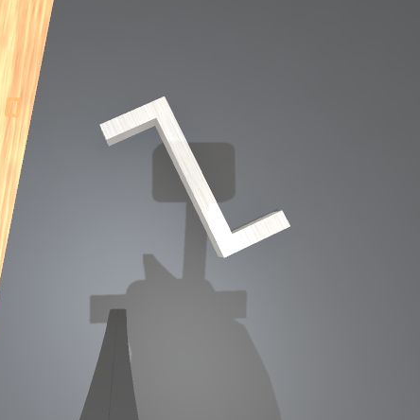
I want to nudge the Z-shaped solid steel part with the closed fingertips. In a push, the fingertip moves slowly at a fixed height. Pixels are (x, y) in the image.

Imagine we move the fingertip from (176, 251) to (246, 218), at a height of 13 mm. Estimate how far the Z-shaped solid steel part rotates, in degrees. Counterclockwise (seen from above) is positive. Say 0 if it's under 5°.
21
